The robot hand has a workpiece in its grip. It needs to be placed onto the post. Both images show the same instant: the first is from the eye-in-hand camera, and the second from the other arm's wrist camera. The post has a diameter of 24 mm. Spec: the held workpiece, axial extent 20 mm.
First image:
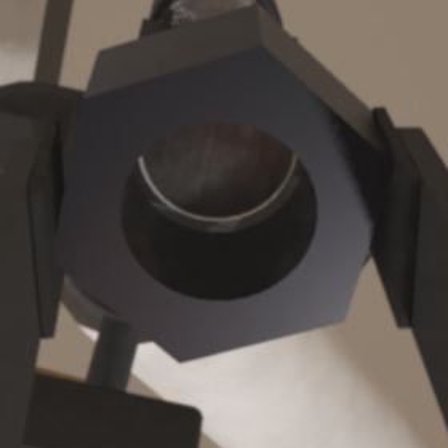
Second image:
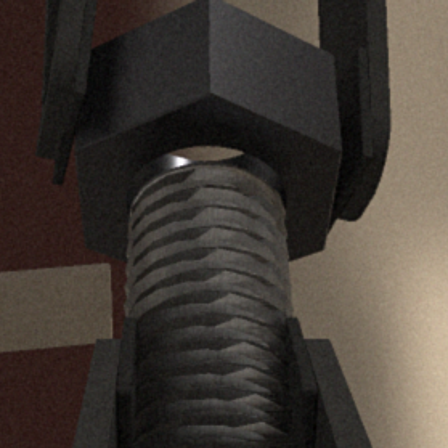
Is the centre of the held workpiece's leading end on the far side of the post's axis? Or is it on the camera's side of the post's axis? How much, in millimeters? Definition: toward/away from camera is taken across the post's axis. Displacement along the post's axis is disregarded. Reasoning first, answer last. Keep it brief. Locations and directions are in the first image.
The first image: leading end at [217, 153], post at [217, 147]
The second image: leading end at [206, 203], post at [206, 215]
Let g be the gap along the axis, d the offset away from the first image's camera, and s the offset to the right in the first image
s ≈ 0.0 mm
In the first image it looks 0.9 mm out along the axis: 0.31 g + 0.95 d = 0.9
In the second image it looks 1.8 mm out along the axis: 0.72 g + 0.66 d - 0.2 s = 1.8
Solving: g = 2.3 mm, d = 0.2 mm
So: 0.2 mm to the far side
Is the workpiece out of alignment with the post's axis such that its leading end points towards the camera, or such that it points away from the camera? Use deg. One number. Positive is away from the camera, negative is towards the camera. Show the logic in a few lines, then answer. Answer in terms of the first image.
If it were straight, the workpiece would be seen about 18° from end-on
It's seen about 22° from end-on
Its back end leans 22 - 18 = 4° away from the camera, so its leading end points towards the camera
So: -4
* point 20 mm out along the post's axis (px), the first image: [218, 196]
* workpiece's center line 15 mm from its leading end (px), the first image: [218, 196]
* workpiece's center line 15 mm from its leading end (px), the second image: [206, 132]
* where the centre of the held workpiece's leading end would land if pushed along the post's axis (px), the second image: [206, 214]
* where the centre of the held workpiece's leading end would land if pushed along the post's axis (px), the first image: [217, 148]
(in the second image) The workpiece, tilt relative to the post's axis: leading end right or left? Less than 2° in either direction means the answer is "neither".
neither
